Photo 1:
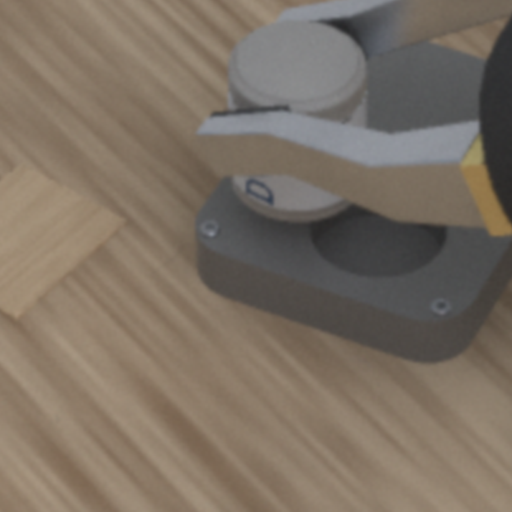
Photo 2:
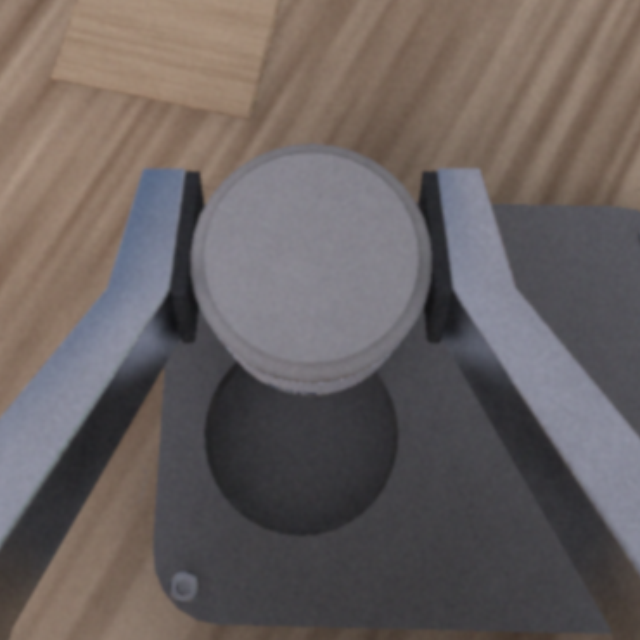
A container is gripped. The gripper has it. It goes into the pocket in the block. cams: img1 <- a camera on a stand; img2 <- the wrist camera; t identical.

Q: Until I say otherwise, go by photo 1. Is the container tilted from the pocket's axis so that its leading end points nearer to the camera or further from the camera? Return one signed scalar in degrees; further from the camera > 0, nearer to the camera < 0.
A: 0
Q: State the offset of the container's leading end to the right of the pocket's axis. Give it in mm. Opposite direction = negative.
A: -19
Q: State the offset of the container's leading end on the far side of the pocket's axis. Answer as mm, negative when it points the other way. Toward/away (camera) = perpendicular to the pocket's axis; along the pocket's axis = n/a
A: 10
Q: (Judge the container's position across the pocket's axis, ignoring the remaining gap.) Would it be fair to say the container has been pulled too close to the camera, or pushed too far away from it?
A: pushed
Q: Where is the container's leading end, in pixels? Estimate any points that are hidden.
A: (298, 182)
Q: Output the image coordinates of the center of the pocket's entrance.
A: (378, 229)
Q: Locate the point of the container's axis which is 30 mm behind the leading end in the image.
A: (297, 80)
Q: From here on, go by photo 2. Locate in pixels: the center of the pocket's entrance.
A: (301, 432)
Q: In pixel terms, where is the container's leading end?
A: (311, 301)
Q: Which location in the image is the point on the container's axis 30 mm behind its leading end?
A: (311, 264)
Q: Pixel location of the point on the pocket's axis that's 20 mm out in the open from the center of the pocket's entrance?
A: (299, 430)
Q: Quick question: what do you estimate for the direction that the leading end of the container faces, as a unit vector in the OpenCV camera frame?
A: [0.00, 0.27, 0.96]
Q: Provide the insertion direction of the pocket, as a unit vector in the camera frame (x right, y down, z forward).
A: [0.00, 0.27, 0.96]
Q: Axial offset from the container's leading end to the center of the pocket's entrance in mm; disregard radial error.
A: 5 mm
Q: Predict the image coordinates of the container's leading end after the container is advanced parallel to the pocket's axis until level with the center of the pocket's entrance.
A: (311, 306)
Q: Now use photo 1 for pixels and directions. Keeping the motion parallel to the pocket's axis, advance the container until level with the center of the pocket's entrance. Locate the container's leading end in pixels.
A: (298, 198)
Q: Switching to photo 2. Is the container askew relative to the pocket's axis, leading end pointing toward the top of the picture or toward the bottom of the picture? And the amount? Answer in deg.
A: 0 deg
